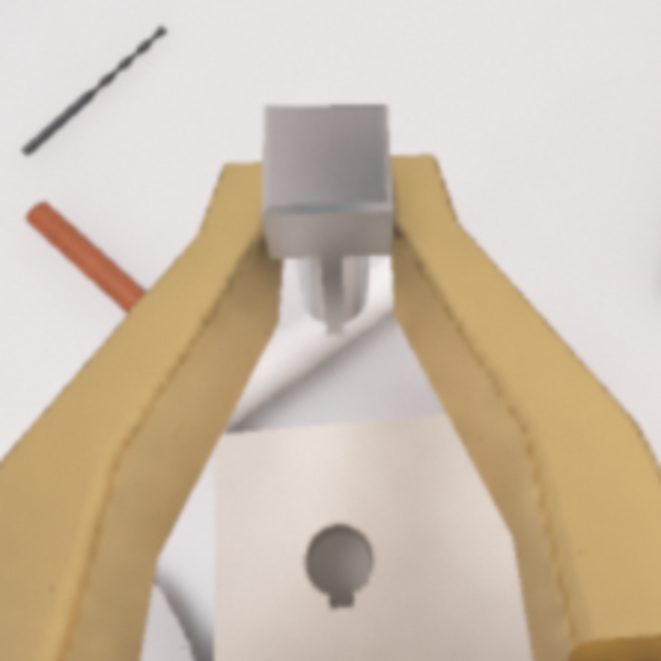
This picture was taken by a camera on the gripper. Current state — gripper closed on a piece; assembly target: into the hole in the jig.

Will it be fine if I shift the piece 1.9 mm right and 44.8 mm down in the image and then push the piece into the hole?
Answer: No. Swing the piece's back end 3° down in the image, pivoting on its tip. Roll it 2° counterclockwise, as seen from its back end. Then make that move, and push it straight in.
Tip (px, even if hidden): (334, 295)
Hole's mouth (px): (339, 559)
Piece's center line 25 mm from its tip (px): (331, 236)
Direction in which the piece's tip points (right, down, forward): [-0.06, 0.47, 0.88]
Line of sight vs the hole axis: 4°
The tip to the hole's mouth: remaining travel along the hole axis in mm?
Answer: Can't tell exactly when looking along the axis: roughly 28 to 50 mm. A side view would help.
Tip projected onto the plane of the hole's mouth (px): (337, 358)
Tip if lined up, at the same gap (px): (335, 542)
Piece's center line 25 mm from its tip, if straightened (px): (332, 243)
